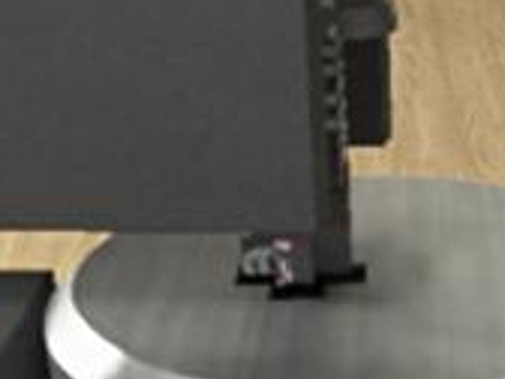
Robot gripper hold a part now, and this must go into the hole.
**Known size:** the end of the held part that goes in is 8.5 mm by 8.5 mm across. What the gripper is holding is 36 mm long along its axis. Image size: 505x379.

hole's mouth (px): (301, 274)
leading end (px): (298, 268)
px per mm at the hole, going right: 12.6
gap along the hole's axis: 0.5 mm
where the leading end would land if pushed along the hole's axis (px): (299, 274)
